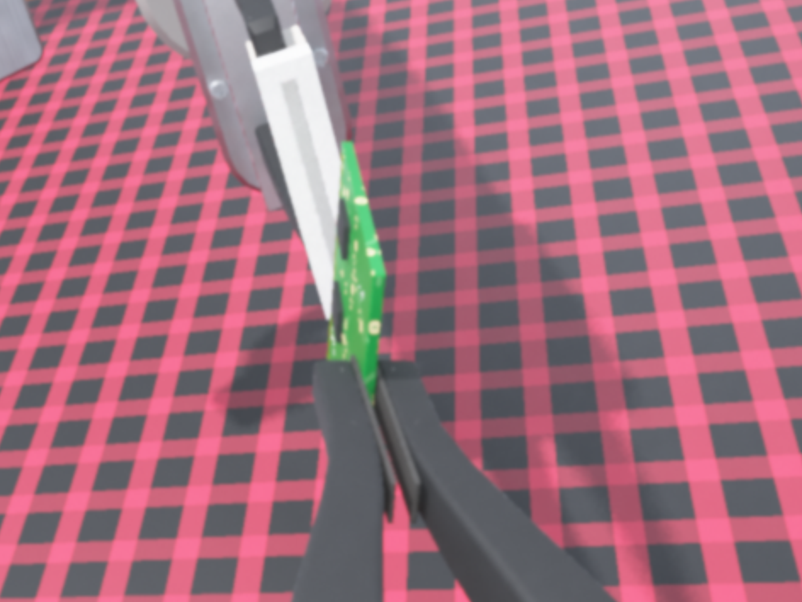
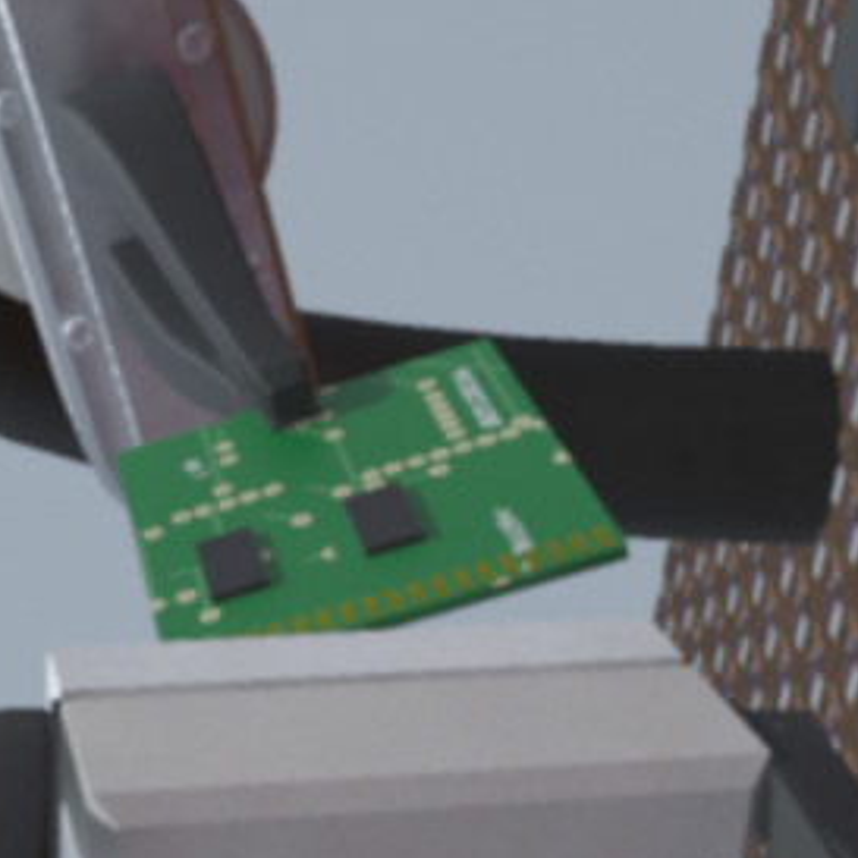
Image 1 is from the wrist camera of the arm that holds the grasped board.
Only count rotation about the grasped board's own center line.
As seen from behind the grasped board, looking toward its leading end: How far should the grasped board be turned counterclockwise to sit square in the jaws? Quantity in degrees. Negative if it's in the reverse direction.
0
